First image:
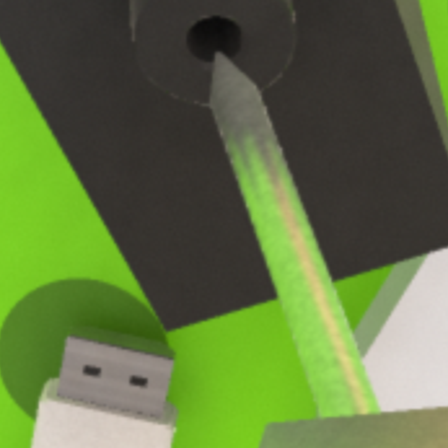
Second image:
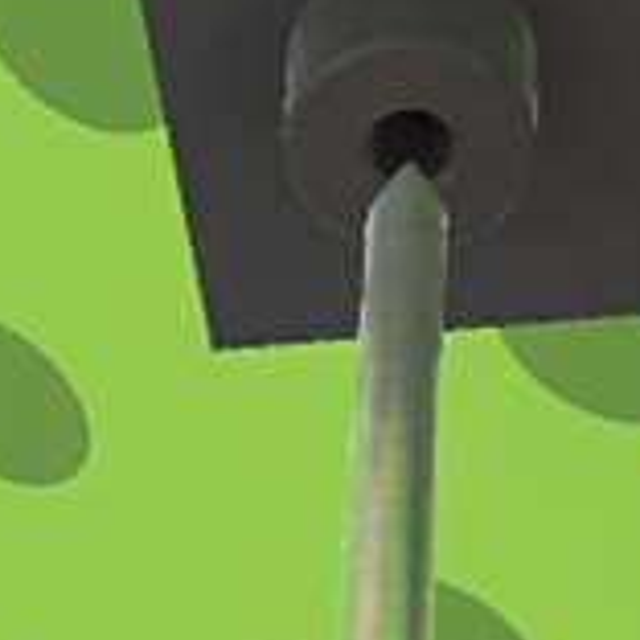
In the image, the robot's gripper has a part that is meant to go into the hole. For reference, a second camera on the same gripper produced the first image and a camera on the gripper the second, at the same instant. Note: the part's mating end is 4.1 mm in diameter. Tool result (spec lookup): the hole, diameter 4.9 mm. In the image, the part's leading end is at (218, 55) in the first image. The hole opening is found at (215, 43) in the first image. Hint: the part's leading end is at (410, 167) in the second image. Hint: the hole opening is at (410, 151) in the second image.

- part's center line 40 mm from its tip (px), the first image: (339, 382)
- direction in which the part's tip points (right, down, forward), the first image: [-0.27, -0.71, 0.64]
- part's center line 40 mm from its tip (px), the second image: (387, 588)
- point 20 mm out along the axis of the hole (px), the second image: (407, 383)
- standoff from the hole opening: 1.7 mm
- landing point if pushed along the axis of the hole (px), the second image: (410, 149)
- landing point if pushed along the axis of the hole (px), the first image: (216, 42)
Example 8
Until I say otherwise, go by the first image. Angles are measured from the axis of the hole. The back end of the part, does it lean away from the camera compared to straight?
No
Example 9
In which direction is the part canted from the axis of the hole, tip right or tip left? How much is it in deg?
left, 8°
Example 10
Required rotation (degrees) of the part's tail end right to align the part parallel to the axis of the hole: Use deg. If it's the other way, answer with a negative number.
-8
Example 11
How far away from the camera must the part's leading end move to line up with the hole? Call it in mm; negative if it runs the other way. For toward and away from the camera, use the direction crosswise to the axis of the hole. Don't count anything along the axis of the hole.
0.0
